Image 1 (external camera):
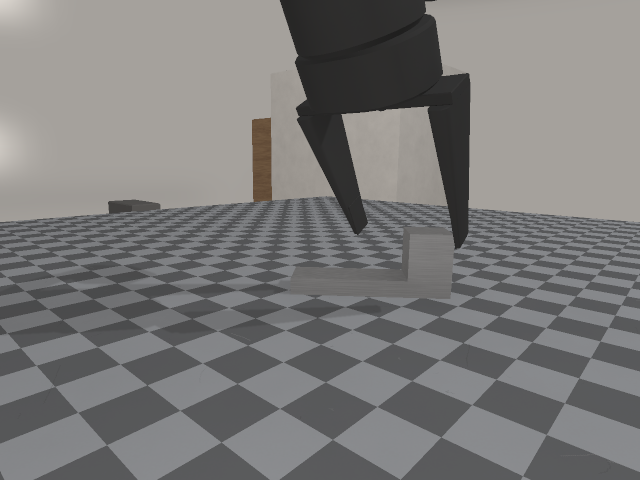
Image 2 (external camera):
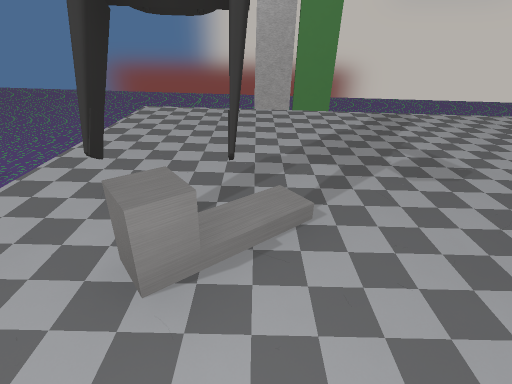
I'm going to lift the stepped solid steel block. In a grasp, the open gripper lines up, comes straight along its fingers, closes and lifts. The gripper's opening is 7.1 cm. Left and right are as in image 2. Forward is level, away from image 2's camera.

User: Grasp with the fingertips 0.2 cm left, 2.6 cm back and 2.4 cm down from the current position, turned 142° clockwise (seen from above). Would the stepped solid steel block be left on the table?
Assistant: No
